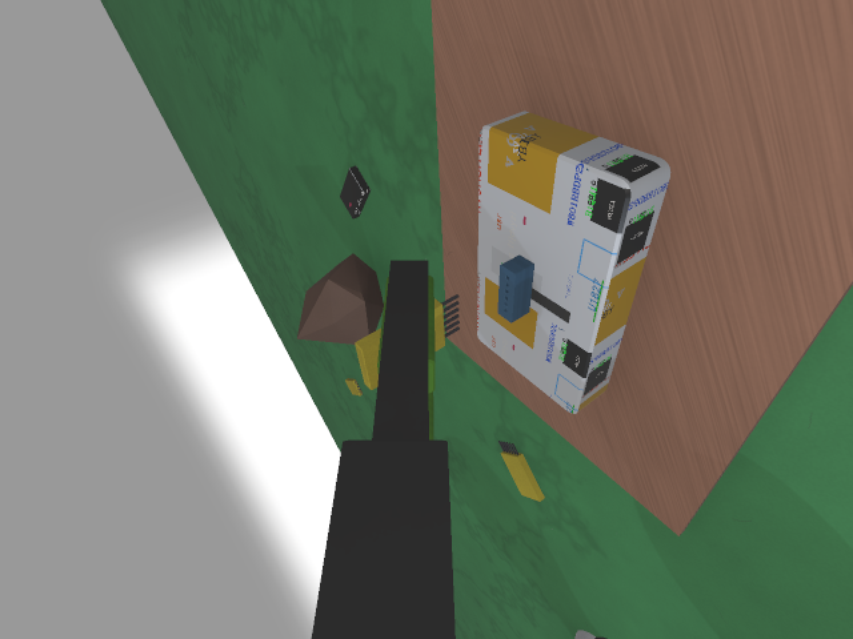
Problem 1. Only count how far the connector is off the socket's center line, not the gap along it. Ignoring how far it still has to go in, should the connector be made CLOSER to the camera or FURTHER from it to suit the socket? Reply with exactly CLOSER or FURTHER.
CLOSER
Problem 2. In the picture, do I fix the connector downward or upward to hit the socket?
Fix it downward in the picture.
